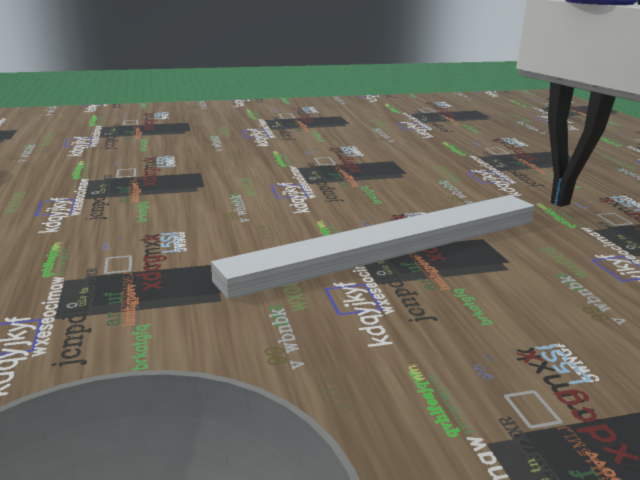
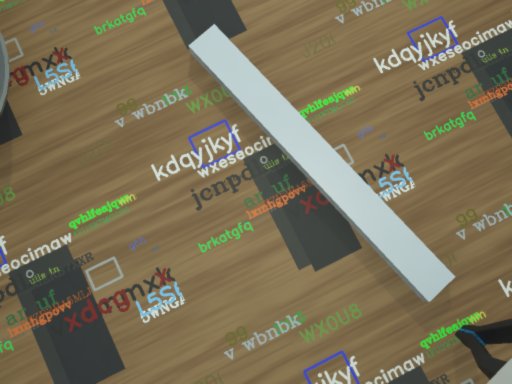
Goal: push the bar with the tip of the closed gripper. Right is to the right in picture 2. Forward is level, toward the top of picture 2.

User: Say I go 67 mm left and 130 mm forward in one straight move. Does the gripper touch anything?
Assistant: Yes.
